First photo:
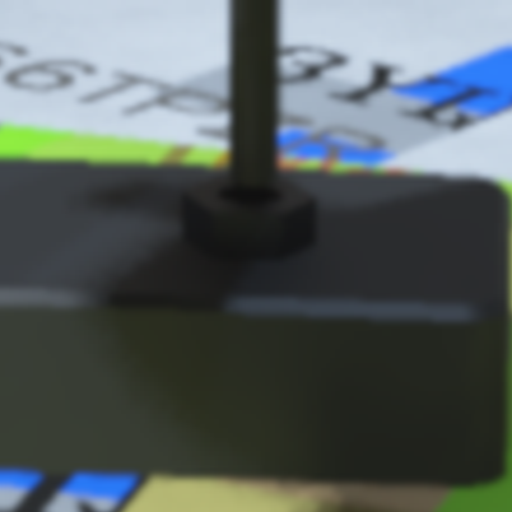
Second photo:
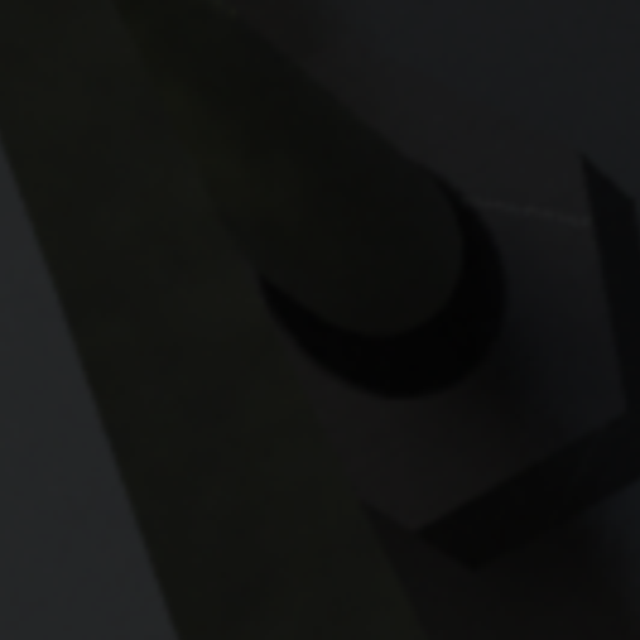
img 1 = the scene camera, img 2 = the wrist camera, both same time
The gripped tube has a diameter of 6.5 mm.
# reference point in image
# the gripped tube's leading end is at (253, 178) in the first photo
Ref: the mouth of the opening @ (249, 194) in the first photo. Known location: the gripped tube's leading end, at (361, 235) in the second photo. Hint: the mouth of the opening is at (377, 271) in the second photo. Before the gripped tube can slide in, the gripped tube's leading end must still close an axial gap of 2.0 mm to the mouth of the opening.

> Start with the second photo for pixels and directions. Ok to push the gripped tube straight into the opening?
Not yet. Shift the gripped tube 0.6 mm down in the image. Then push it straight in.
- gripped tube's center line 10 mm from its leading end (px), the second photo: (254, 152)
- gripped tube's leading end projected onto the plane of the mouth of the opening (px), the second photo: (381, 250)
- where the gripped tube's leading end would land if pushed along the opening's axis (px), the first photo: (253, 193)
